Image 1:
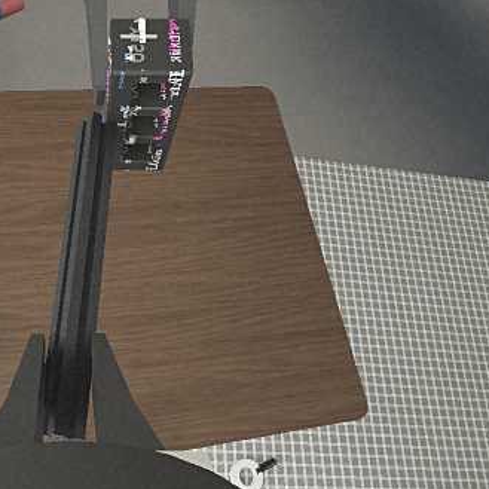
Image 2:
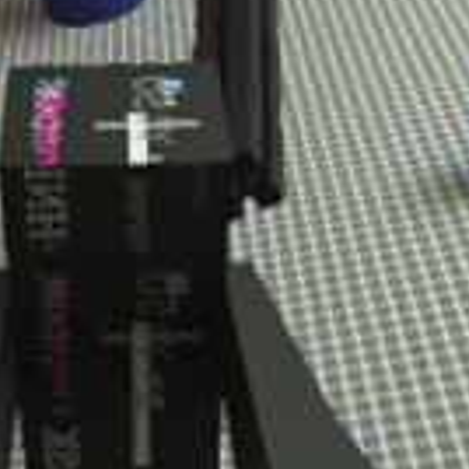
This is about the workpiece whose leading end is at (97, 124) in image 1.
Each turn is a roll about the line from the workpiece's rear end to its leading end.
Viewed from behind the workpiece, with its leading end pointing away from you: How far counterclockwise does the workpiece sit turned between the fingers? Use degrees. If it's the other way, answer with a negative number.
-31
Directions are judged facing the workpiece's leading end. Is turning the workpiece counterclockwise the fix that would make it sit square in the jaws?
No
